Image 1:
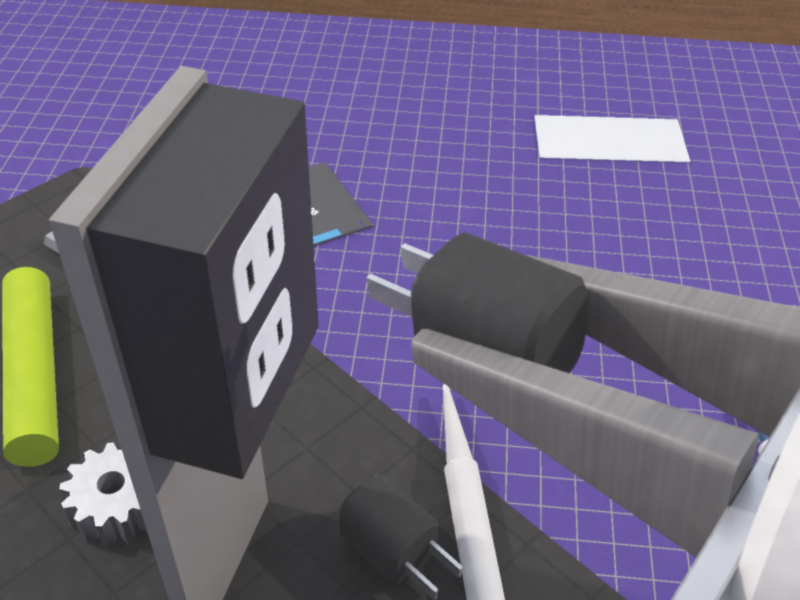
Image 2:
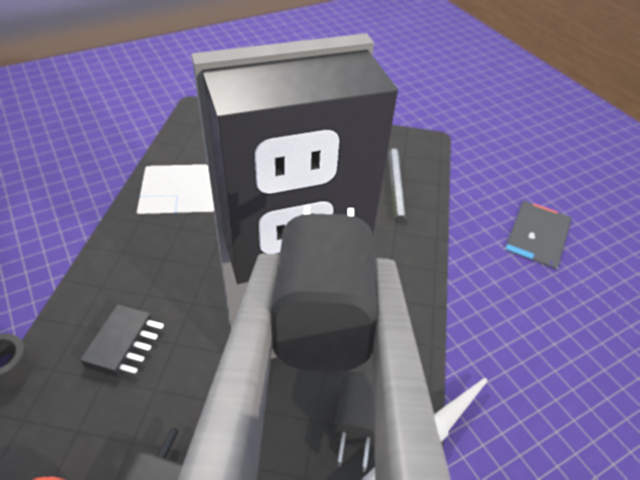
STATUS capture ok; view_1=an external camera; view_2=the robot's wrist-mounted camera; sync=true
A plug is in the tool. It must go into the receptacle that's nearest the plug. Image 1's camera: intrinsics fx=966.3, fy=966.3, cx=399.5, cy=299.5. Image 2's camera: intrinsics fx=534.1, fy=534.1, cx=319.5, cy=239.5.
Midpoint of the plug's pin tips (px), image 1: (385, 270)
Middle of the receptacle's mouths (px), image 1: (260, 258)
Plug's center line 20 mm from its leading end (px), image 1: (456, 300)
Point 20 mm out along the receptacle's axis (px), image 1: (338, 276)
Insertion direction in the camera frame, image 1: [-0.96, -0.22, 0.19]
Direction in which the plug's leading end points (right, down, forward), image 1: [-0.79, -0.35, 0.50]
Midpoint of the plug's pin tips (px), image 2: (328, 215)
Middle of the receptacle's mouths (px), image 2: (297, 163)
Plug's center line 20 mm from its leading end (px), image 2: (326, 260)
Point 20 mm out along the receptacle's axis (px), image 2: (315, 202)
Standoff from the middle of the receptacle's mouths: 31.7 mm
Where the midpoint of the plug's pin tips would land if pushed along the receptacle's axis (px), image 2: (298, 151)
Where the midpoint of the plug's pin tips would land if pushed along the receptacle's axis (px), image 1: (259, 242)

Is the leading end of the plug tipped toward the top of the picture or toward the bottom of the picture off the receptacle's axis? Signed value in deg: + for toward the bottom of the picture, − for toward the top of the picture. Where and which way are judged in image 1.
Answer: -9.5

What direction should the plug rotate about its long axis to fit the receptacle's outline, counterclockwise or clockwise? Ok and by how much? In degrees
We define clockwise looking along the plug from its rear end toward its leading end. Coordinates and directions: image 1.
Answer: 0.0°

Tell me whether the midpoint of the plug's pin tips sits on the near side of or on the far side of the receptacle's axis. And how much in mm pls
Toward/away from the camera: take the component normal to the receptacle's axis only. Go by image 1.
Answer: 3.7 mm to the near side

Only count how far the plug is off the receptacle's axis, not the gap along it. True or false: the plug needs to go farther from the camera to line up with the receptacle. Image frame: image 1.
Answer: True

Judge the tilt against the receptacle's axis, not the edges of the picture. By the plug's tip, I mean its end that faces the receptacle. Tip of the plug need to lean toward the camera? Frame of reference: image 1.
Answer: Yes

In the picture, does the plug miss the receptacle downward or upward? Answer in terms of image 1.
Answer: It misses upward in the picture.

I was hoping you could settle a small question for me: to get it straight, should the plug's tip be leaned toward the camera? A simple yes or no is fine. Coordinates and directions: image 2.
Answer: Yes

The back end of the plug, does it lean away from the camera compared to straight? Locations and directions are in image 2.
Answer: No
